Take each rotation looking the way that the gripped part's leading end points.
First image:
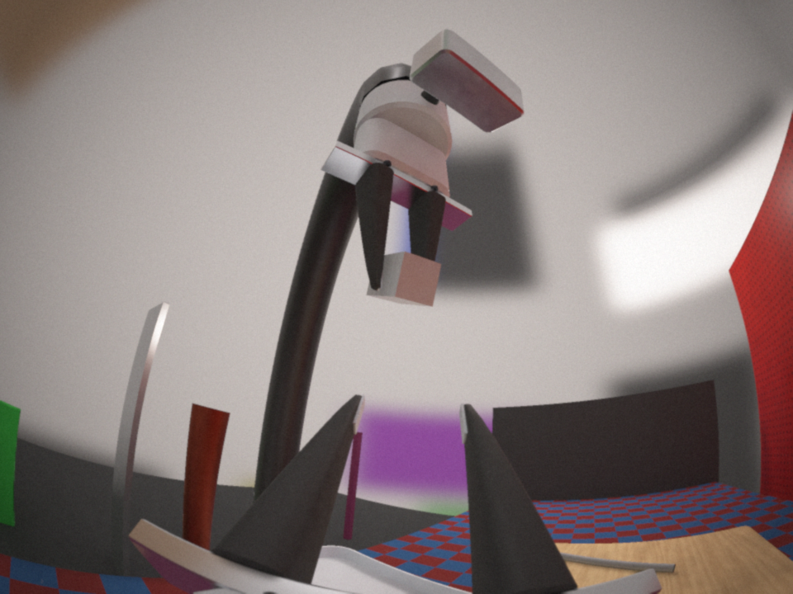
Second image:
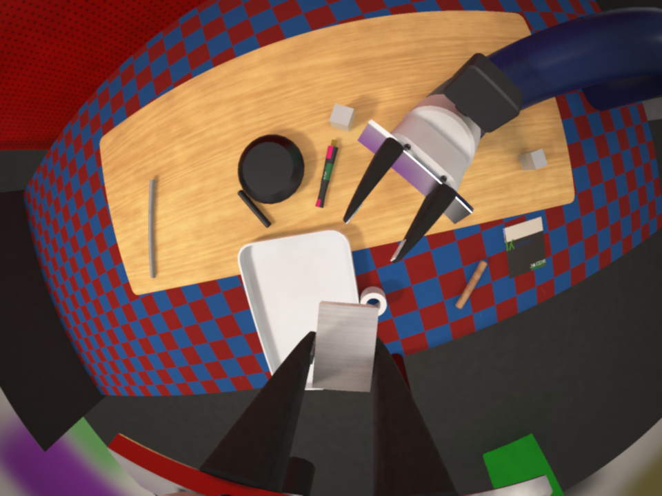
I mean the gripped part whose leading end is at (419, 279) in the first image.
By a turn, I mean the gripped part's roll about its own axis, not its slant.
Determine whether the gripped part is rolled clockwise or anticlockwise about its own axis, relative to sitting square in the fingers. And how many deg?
3 degrees clockwise
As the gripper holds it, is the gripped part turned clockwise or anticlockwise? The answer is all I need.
Clockwise
